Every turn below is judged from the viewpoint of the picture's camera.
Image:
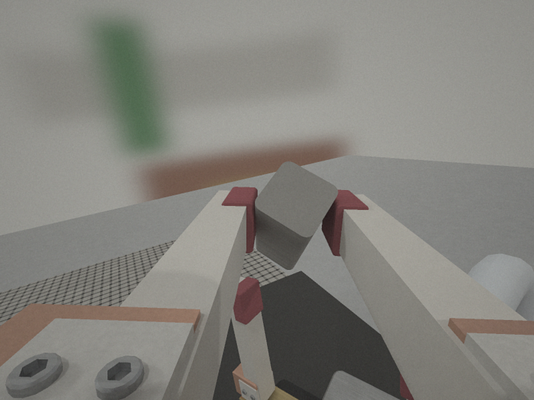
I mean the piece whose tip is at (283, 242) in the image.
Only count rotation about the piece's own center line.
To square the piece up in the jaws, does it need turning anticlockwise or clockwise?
Anticlockwise
